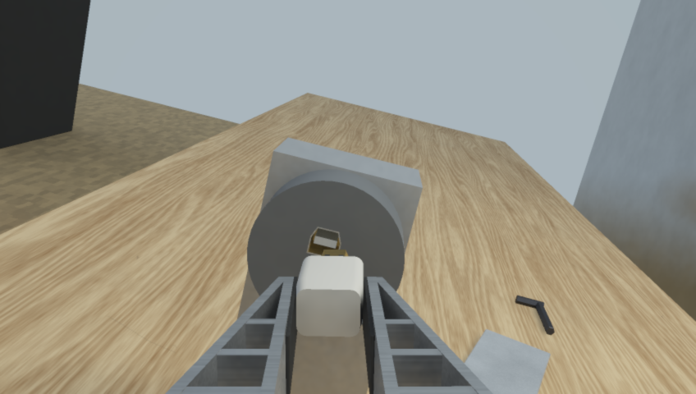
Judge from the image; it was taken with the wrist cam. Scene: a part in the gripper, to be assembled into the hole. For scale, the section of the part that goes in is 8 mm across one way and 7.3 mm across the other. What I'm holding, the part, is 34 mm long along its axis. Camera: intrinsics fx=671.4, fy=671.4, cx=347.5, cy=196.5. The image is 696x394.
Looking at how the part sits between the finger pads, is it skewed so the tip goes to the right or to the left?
Right

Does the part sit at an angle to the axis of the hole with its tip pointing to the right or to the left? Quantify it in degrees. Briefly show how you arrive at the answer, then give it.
Tip at [334, 262]
30 mm back along its center line: [329, 305]
If it were straight, that would be at [324, 305]
The difference has a component of 5.0 px to the right
At about 4.56 px/mm, that's 5.0 / 4.56 = 1.1 mm
Its tail end leans asin(1.1 / 30) = 2° that way, so its tip points to the left
Final answer: Left, 2°

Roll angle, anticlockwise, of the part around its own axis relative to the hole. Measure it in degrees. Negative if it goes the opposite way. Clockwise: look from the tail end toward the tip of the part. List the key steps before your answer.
Across its tip, its midline runs from [319, 262] to [350, 262]
Matched to the hole, that would run from [320, 259] to [349, 266]
So it's rolled about 13° anticlockwise
Final answer: +13

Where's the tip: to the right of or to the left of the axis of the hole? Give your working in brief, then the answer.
Tip at [334, 262], hole at [325, 243]
Gap along the axis ≈ 12.6 mm
Pushed straight in, it lands at [338, 248]
Its miss has a component of 14.4 px to the right
Scale that way ≈ 3.56 px/mm
Offset = 14.4 / 3.56 = 4.0 mm
Final answer: Right
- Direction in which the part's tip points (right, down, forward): [0.02, -0.22, 0.98]
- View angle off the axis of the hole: 18°
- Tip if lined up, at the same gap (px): [320, 256]
